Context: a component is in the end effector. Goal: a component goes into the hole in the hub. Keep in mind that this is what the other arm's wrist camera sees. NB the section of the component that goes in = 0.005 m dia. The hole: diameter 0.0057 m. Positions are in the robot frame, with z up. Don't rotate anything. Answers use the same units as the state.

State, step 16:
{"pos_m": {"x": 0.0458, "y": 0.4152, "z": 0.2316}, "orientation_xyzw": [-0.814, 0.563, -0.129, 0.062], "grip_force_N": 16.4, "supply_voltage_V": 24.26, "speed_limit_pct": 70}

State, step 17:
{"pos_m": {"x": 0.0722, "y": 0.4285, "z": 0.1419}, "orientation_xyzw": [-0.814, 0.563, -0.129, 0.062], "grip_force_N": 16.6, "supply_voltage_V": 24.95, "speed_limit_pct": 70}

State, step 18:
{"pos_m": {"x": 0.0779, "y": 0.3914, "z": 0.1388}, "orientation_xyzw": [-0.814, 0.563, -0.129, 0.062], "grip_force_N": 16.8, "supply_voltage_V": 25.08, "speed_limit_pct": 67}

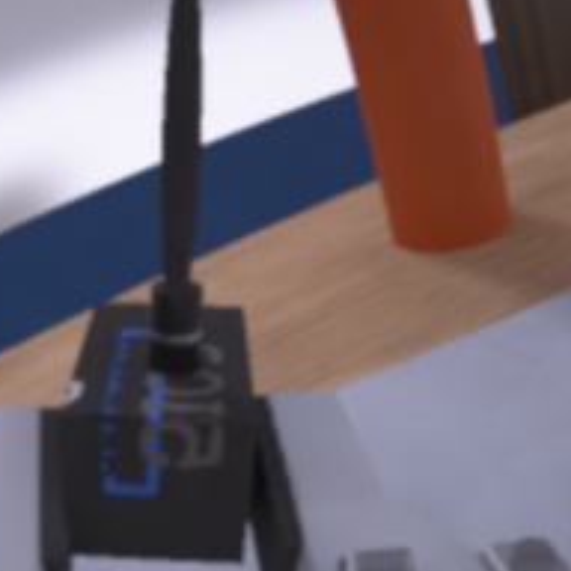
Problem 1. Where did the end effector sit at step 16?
{"x": 0.0458, "y": 0.4152, "z": 0.2316}

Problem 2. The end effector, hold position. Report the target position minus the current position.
{"x": 0.0000, "y": 0.0000, "z": 0.0000}
